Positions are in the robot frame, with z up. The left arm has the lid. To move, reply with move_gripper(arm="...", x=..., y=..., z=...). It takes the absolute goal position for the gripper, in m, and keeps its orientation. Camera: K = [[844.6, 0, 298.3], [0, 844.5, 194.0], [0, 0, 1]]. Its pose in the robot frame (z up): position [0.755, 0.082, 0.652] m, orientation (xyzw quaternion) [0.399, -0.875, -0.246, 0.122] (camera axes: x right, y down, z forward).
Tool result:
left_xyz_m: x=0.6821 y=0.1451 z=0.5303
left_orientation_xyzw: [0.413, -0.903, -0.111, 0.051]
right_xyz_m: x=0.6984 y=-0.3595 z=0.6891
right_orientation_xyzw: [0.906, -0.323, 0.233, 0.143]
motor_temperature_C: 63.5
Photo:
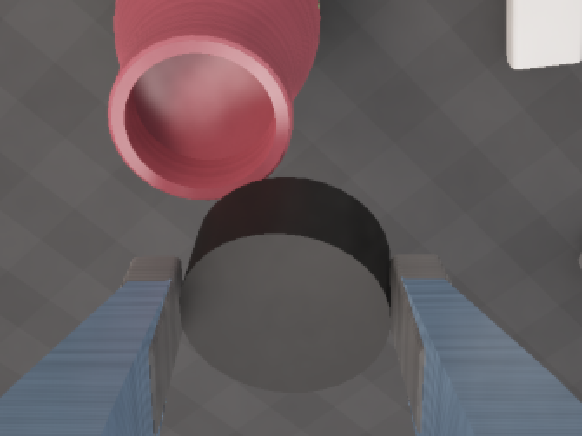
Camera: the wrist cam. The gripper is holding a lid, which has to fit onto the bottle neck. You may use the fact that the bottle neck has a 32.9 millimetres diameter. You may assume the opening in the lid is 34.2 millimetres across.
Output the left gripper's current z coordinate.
0.5303 m

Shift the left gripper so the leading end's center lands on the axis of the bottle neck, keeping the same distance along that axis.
move_gripper(arm="left", x=0.7133, y=0.1397, z=0.5303)

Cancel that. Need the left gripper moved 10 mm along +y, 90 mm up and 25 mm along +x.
move_gripper(arm="left", x=0.7071, y=0.1551, z=0.6203)
